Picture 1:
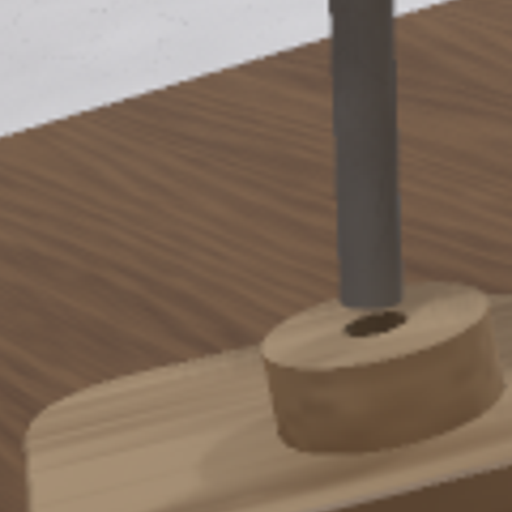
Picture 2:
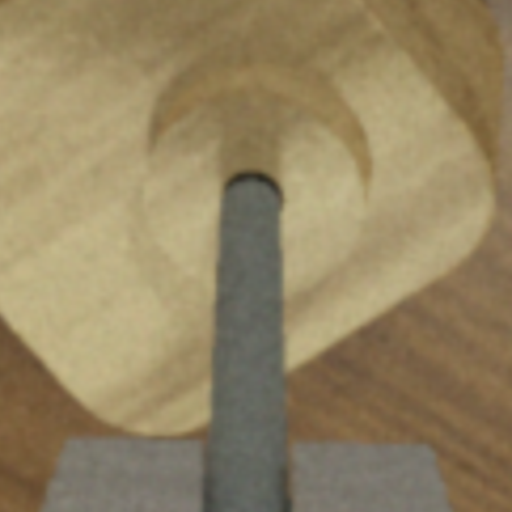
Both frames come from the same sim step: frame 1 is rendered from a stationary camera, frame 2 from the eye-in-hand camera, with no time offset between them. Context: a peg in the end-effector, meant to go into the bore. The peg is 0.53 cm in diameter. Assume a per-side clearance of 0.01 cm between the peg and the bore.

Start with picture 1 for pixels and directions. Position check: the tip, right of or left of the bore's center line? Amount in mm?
0 mm
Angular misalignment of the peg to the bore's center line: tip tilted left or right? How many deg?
Left, 9 degrees
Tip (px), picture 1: (371, 300)
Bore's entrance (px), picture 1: (375, 324)
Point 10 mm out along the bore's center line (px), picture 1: (352, 211)
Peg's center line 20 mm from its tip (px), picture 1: (363, 67)
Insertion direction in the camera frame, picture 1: [0.16, 0.97, 0.19]
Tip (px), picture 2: (250, 209)
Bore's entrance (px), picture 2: (252, 199)
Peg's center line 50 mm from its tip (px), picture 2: (247, 481)
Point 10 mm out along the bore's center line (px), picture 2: (237, 251)
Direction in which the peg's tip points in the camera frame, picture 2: [0.06, -0.32, 0.94]
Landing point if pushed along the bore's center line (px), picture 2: (253, 198)
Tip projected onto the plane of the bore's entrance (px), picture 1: (376, 323)
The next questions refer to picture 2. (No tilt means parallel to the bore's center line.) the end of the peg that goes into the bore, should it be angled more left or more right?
right
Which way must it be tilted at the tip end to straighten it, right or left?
right
